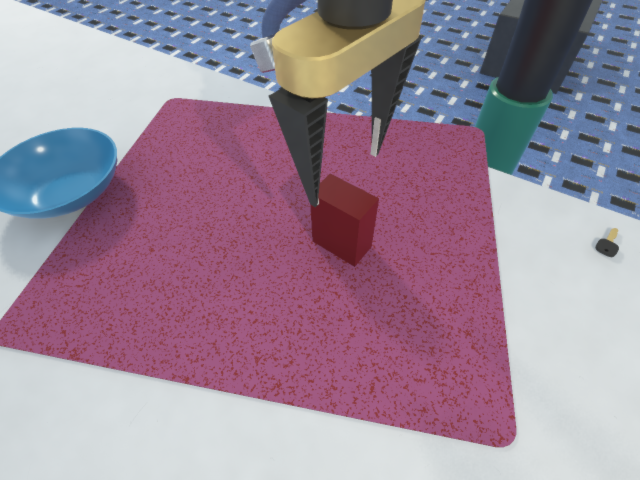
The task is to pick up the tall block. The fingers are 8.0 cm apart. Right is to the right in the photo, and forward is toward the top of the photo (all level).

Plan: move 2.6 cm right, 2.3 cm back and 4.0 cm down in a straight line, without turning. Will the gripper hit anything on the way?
No.
